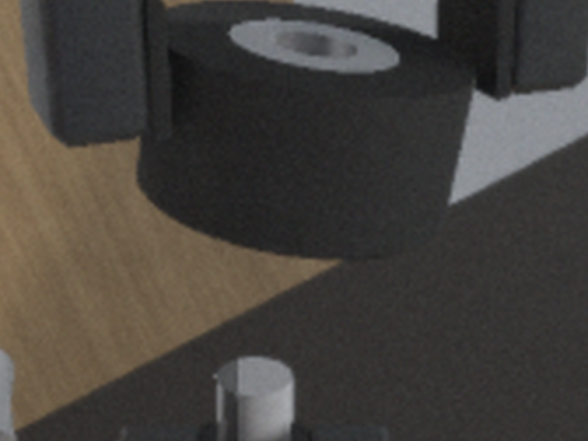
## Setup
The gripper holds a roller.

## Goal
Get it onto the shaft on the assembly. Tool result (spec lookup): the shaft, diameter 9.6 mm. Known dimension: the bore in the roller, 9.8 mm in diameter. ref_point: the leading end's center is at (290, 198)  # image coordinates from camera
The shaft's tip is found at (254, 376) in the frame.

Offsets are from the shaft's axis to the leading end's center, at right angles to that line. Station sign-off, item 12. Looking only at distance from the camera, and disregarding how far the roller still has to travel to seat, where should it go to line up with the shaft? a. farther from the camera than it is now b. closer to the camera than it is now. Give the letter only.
b
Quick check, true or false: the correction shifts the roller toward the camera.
True
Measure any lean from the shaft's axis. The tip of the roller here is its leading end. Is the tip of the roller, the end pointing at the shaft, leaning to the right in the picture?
No
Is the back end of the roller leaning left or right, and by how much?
Right, 8.2°
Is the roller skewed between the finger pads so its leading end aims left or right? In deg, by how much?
left, 8.4 degrees
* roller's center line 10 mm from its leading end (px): (303, 117)
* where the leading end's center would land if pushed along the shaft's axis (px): (289, 370)
